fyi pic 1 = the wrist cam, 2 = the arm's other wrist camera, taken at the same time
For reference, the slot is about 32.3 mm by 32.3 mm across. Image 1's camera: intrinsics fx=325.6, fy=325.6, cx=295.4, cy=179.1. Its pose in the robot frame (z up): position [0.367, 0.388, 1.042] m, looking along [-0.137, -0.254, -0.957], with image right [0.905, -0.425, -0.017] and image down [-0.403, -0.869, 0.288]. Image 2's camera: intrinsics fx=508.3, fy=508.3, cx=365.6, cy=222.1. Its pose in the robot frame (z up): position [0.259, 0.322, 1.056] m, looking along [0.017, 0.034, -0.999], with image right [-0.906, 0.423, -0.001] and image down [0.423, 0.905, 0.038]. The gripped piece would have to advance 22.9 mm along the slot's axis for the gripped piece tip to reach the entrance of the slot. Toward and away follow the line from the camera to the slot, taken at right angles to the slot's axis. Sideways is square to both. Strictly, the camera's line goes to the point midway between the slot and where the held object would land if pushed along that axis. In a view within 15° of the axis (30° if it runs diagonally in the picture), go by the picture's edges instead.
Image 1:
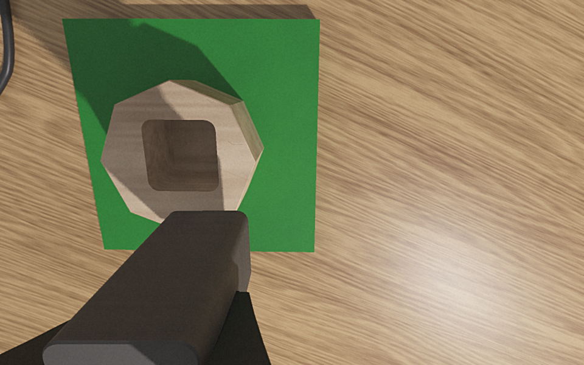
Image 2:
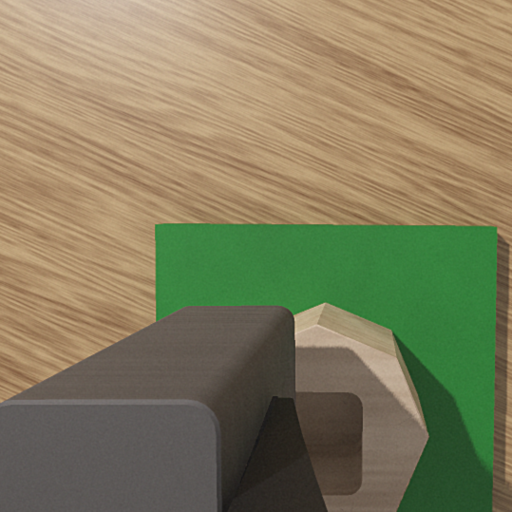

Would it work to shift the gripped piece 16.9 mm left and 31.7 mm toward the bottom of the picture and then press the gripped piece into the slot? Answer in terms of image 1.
No. That move goes the wrong way. Shift the gripped piece 16.9 mm left and 31.7 mm toward the top of the picture. Then slide it straight in.
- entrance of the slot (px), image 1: [181, 156]
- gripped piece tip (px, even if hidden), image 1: [210, 246]
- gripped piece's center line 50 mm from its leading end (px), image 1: [160, 343]
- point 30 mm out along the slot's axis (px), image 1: [150, 175]
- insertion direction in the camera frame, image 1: [0.02, -0.29, 0.96]
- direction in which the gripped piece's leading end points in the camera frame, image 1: [0.01, -0.30, 0.95]
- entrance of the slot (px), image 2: [310, 443]
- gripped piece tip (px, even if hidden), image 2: [235, 365]
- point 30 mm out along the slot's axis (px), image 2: [296, 500]
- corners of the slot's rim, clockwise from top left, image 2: [257, 391], [362, 392], [362, 495], [257, 494]
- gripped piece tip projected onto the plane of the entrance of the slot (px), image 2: [254, 341]
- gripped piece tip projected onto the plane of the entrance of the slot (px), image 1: [223, 222]
